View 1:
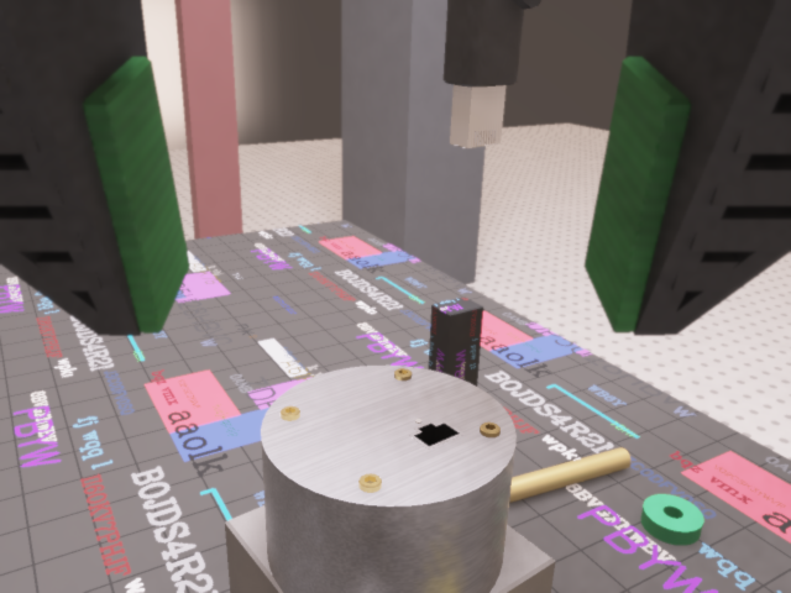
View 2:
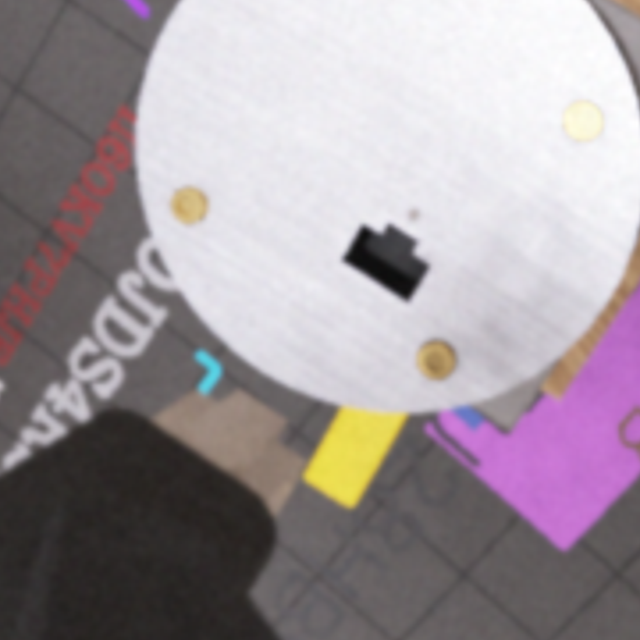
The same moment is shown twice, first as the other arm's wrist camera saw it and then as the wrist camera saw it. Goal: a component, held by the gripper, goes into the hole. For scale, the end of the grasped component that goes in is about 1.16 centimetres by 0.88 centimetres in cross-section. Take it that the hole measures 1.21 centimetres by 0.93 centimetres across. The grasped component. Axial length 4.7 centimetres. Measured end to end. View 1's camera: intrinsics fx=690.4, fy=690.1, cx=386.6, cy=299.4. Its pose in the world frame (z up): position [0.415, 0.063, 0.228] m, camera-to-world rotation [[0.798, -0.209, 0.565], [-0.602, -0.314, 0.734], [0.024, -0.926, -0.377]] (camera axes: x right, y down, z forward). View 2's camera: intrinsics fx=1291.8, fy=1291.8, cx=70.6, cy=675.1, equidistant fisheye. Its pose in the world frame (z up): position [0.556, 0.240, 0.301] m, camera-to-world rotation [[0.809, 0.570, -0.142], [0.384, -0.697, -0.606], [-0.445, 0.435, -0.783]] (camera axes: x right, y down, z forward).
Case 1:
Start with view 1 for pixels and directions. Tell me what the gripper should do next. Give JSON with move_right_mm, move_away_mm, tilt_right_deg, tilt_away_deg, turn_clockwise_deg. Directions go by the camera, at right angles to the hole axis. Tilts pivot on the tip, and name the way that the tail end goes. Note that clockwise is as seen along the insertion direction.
{"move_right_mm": -5.2, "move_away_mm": -5.3, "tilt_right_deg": 0, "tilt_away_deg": 2, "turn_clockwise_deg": 0}
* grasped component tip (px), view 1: (475, 144)
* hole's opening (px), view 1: (436, 434)
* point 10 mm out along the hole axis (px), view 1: (438, 405)
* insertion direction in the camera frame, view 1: [-0.02, 0.93, 0.38]
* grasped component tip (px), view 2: (236, 453)
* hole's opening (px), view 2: (385, 262)
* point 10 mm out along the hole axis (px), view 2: (369, 273)
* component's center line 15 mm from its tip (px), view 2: (166, 511)
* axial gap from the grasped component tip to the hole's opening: 8.4 cm
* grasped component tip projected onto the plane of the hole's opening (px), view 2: (429, 289)
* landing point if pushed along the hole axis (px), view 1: (455, 426)
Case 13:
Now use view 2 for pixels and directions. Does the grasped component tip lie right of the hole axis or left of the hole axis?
right
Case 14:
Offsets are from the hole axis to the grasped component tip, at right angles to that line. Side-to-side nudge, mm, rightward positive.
-7 mm
